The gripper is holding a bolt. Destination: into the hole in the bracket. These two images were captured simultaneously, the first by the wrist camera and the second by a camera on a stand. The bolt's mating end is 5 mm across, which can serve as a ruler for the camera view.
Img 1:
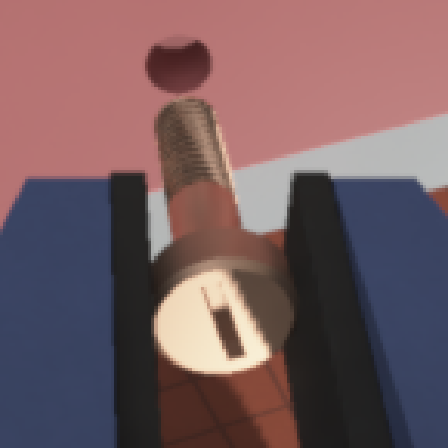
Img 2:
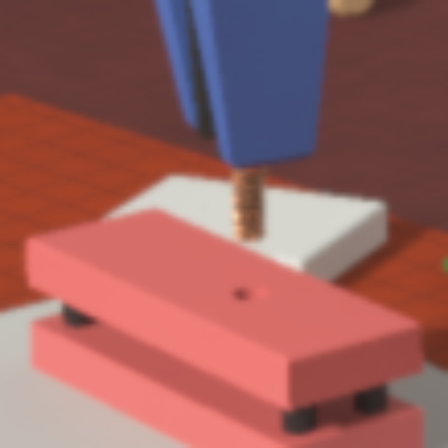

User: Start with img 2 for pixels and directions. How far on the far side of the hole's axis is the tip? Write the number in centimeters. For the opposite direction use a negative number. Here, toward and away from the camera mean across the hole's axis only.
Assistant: 0.0

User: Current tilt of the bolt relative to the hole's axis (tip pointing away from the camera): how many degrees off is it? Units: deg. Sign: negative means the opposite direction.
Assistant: 2

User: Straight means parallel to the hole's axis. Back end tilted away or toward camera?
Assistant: toward
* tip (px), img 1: (185, 121)
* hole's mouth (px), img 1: (178, 65)
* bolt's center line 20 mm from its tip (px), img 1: (218, 292)
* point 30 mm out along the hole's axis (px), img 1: (205, 305)
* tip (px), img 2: (249, 236)
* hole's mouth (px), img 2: (250, 293)
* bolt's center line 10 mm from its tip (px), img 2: (248, 173)
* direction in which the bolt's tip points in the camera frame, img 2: [-0.01, 0.95, 0.31]
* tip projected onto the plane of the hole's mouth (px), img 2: (251, 293)
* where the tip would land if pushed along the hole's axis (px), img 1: (178, 63)
